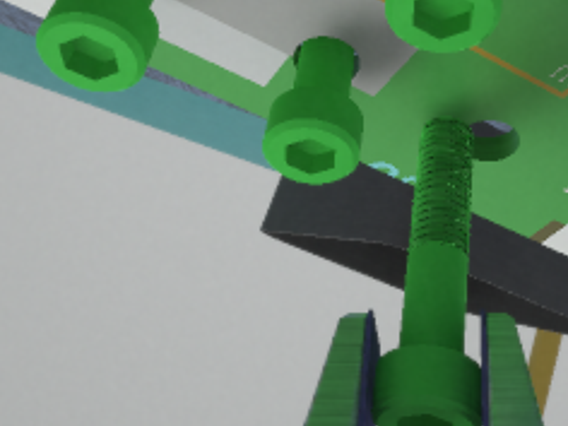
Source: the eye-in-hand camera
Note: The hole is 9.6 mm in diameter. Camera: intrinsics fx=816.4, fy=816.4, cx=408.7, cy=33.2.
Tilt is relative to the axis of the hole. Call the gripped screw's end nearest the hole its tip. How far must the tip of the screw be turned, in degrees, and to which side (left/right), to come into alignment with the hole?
2.8 degrees, left
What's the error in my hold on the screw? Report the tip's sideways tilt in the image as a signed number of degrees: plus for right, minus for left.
2.8°
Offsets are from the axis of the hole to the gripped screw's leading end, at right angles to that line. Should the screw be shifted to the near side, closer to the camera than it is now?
No
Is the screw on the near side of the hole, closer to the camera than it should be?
Yes
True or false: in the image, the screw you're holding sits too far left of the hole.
True
